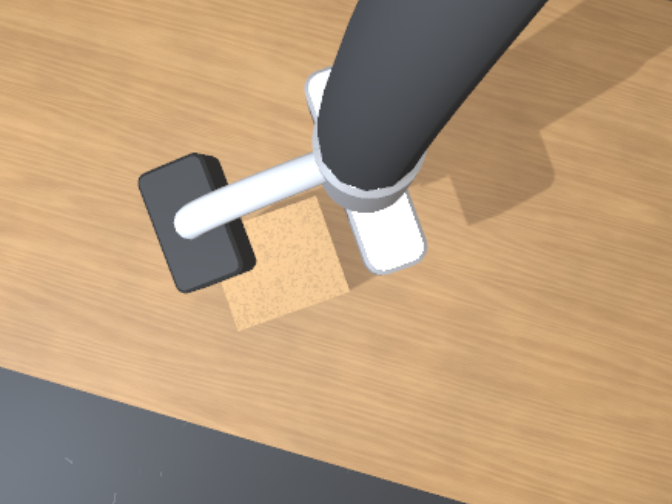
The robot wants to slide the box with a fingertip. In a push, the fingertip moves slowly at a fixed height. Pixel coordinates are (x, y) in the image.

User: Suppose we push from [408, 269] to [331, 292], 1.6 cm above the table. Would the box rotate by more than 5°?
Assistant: Yes.

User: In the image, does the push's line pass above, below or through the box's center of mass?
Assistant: Below it
